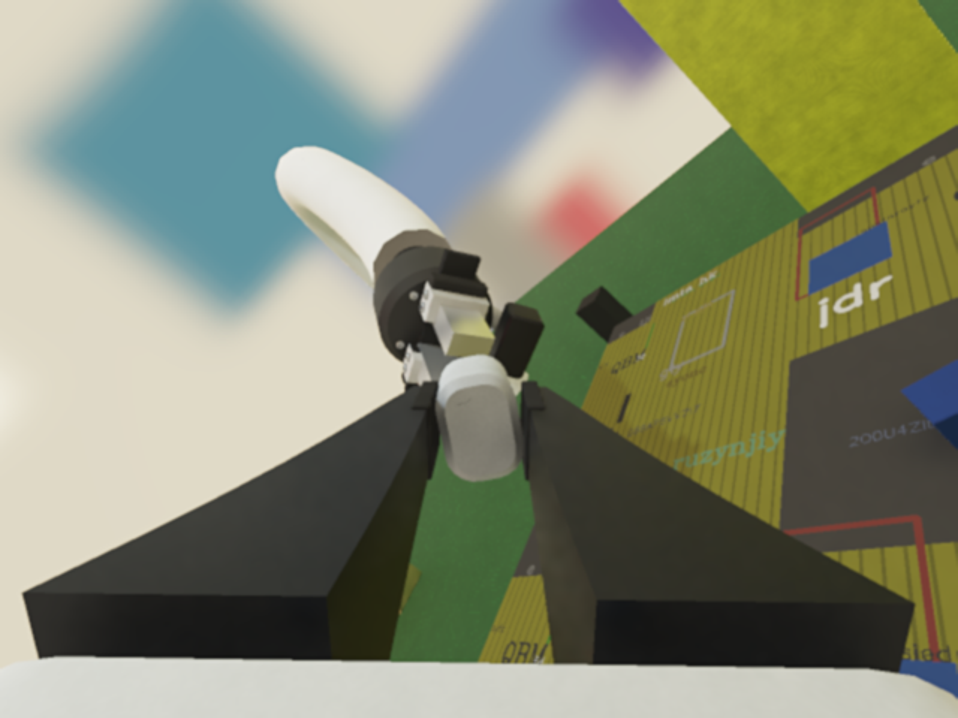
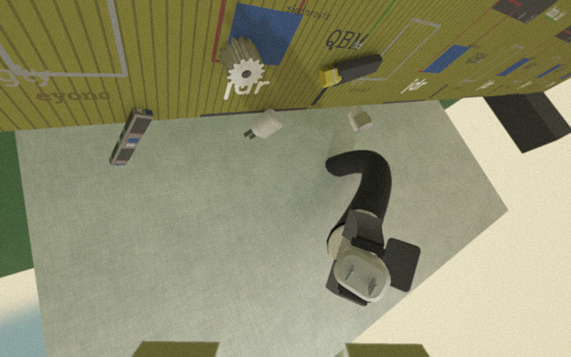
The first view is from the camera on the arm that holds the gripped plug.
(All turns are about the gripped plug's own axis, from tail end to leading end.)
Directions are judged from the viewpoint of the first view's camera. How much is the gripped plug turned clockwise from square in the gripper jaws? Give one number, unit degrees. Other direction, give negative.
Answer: -10

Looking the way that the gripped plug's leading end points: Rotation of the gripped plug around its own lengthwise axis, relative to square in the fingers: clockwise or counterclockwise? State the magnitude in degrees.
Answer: 10° counterclockwise

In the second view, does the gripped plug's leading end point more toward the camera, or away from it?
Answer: Toward
